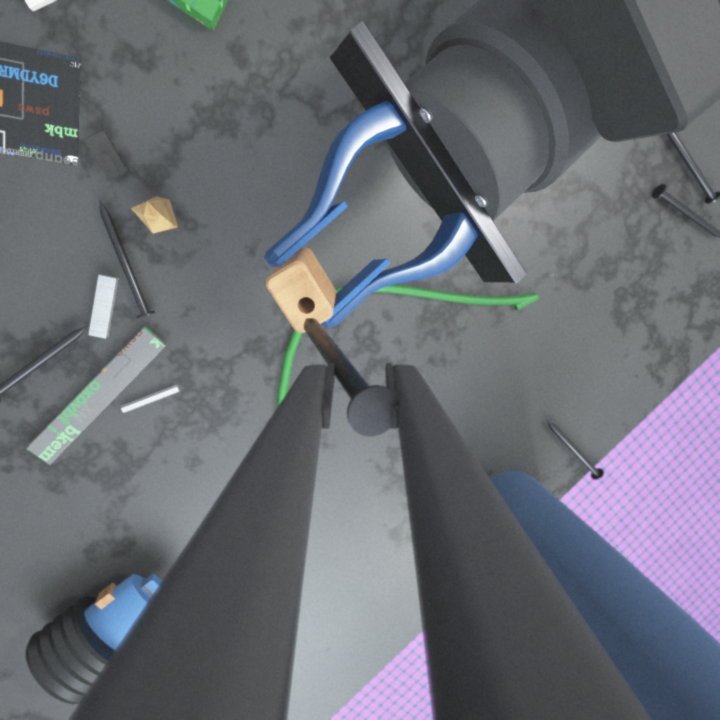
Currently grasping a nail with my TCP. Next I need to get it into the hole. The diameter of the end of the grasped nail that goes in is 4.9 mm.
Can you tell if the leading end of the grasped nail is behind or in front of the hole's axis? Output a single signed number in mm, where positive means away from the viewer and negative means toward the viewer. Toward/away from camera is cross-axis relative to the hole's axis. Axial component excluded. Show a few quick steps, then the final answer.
Tip at (306, 319), hole at (306, 305)
Gap along the axis ≈ 1.9 mm
Pushed straight in, it lands at (307, 317)
Its miss has a component of 11.1 px away from the viewer
Scale that way ≈ 3.08 px/mm
Offset = 11.1 / 3.08 = 3.6 mm
Final answer: 3.6
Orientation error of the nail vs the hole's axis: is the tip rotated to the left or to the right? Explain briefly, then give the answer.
Tip at (306, 319)
50 mm back along its center line: (351, 380)
If it were straight, that would be at (285, 386)
The difference has a component of 60.4 px to the right
At about 4.48 px/mm, that's 60.4 / 4.48 = 13.5 mm
Its tail end leans asin(13.5 / 50) = 16° that way, so its tip points to the left
Final answer: left
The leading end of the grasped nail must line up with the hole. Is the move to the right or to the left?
left
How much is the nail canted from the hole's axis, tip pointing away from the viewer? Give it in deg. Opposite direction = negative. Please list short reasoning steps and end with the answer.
Tip at (306, 319)
50 mm back along its center line: (351, 380)
If it were straight, that would be at (285, 386)
The difference has a component of 21.8 px toward the viewer
At about 4.1 px/mm, that's 21.8 / 4.1 = 5.3 mm
Its tail end leans asin(5.3 / 50) = 6° that way, so its tip points away from the viewer
Final answer: 6
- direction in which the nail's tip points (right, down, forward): [-0.29, -0.34, 0.89]
